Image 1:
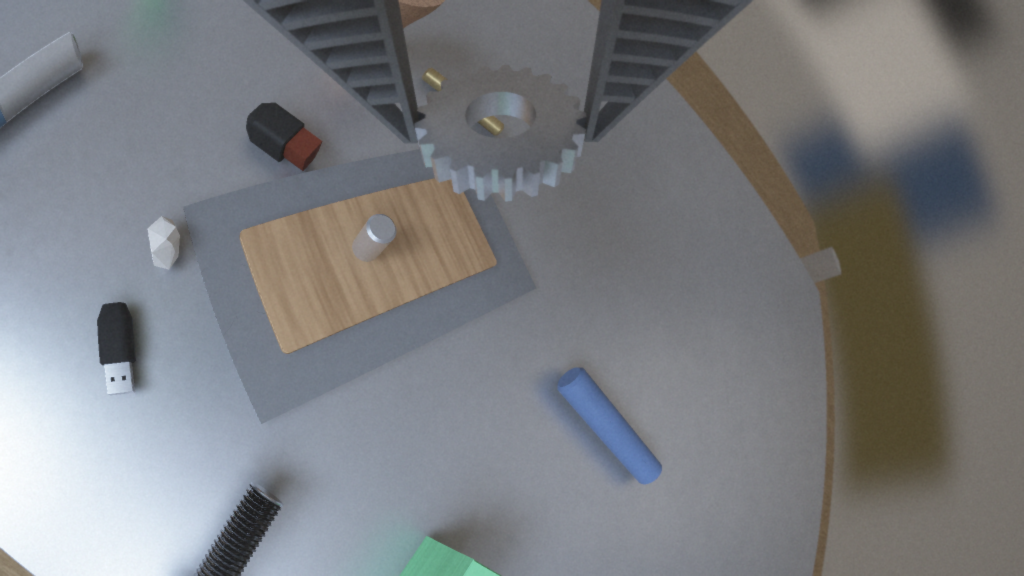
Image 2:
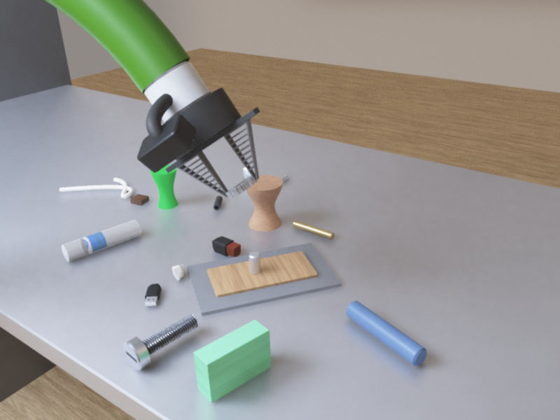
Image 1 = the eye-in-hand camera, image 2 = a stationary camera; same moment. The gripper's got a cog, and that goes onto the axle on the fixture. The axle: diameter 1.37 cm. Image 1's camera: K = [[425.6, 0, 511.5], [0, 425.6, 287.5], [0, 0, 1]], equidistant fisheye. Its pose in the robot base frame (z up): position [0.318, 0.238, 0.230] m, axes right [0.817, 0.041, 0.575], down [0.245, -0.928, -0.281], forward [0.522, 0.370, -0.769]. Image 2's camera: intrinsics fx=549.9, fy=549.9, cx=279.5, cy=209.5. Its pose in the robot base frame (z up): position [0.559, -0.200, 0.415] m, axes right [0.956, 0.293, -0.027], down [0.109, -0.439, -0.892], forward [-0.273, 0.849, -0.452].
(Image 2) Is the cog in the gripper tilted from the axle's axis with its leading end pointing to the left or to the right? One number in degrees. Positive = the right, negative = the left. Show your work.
Leading end at [243, 189]
10 mm back along its center line: [238, 181]
If it were straight, that would be at [243, 181]
The difference has a component of 4.7 px to the left
At about 0.93 px/mm, that's 4.7 / 0.93 = 5.1 mm
Its top leans asin(5.1 / 10) = 31° that way, so its leading end points to the right
So: 31
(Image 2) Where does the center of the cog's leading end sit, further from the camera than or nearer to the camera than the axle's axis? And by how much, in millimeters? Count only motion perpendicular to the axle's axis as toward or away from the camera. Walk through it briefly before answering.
Image 2: leading end at [243, 189], axle at [254, 254]
Image 1: leading end at [500, 136], axle at [382, 227]
Let g be the gap along the axis, d the offset away from image 2's camera, and s the offset to the right in image 2
s ≈ -7.5 mm
In image 2 it looks 70.3 mm out along the axis: 0.85 g + 0.52 d = 70.3
In image 1 it looks 6.9 mm across the axis (right is positive): -0.72 d + 0.69 s = 6.9
Solving: g = 93.0 mm, d = -16.8 mm
So: nearer, 16.8 mm
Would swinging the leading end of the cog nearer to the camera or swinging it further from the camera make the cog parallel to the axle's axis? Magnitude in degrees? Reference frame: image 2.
further, 17°
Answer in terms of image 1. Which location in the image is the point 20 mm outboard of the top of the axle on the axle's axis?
[399, 206]
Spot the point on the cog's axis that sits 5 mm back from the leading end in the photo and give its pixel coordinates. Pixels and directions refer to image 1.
[500, 121]
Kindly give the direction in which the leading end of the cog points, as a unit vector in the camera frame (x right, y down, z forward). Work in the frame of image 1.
[-0.01, 0.42, 0.91]
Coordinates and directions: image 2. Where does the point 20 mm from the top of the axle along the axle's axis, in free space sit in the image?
[253, 239]
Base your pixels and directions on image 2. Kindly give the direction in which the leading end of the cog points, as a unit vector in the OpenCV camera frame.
[0.55, 0.82, 0.17]
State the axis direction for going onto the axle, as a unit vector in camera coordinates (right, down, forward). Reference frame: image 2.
[0.03, 0.89, 0.45]
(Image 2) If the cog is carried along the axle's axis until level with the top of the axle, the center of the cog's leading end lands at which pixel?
[248, 262]
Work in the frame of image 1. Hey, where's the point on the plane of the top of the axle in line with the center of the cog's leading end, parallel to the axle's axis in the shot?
[373, 266]
